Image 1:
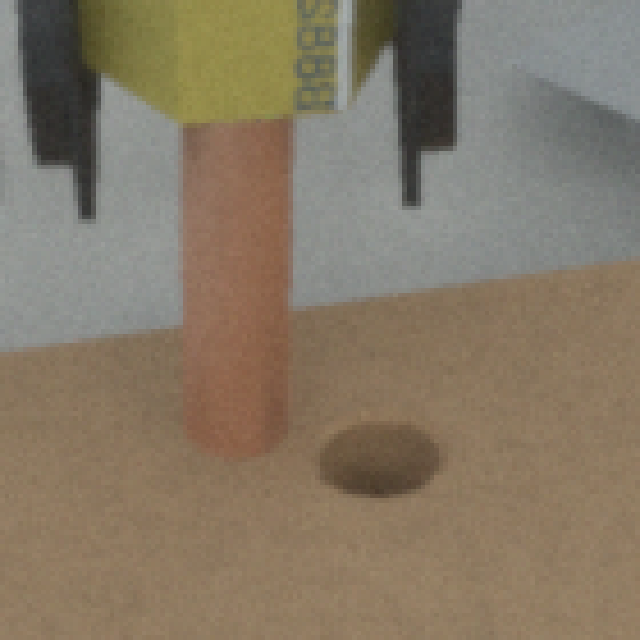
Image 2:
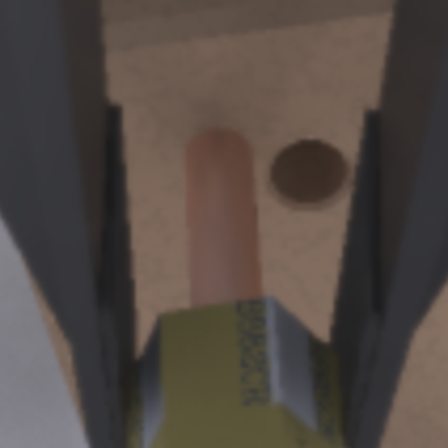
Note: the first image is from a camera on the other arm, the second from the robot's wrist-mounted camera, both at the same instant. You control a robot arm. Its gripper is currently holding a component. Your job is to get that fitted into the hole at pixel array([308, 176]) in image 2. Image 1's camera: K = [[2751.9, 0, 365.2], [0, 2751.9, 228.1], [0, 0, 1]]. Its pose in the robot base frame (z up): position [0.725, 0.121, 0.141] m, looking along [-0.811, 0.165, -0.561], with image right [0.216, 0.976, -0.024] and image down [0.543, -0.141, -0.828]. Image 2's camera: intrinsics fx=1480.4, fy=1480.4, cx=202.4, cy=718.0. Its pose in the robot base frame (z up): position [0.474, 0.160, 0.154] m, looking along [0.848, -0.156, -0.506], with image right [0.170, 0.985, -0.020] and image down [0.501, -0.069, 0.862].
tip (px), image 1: (236, 429)
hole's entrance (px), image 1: (379, 452)
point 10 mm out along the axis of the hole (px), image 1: (376, 333)
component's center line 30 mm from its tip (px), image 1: (237, 51)
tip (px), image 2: (218, 154)
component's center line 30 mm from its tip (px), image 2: (230, 367)
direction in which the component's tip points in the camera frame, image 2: [-0.03, -0.86, 0.50]
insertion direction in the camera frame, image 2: [0.02, -0.86, 0.51]
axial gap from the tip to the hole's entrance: 0.3 mm
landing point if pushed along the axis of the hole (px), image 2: (218, 152)
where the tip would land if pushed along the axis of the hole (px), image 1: (236, 432)

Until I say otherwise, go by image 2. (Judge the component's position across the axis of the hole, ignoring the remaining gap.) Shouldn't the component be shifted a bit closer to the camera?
No

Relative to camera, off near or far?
Near

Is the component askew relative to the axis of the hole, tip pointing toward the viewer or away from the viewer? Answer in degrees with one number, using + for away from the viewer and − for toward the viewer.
0

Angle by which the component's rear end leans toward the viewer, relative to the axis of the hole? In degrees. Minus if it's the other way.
0

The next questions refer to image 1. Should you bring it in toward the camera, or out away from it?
In toward the camera

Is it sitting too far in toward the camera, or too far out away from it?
Too far out away from it
